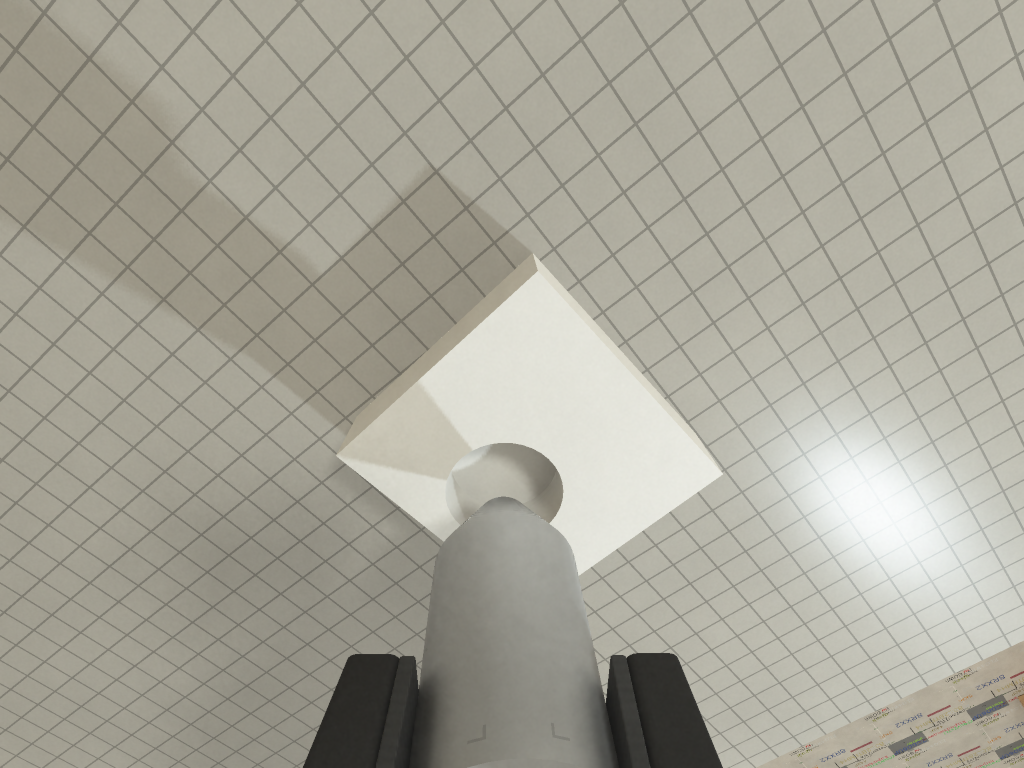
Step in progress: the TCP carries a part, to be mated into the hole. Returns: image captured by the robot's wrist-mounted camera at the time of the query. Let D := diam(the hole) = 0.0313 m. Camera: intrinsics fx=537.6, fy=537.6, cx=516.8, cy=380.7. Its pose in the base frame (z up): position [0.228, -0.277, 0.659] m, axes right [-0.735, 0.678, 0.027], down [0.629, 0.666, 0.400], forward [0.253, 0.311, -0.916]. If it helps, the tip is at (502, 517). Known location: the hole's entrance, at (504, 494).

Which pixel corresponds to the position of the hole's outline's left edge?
(445, 494)
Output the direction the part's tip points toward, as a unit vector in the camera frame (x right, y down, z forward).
[-0.05, -0.40, 0.92]
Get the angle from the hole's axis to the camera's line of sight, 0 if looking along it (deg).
35 degrees
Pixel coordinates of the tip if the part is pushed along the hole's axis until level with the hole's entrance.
(502, 490)
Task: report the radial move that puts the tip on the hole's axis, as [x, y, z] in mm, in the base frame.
[0.4, 1.0, 0.0]
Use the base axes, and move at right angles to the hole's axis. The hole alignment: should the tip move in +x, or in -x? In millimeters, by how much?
+x, 0.4 mm
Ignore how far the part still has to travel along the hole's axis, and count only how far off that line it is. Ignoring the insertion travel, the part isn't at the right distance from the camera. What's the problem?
It's too close to the camera.
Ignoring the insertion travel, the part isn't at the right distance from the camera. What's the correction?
Move it farther from the camera.
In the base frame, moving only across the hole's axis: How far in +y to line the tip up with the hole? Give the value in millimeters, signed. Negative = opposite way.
1.0
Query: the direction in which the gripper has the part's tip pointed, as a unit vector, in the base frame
[0.02, -0.02, -1.00]
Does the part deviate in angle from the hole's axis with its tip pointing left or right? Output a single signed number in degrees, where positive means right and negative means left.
-1
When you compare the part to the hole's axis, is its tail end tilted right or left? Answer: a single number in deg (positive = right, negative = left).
1
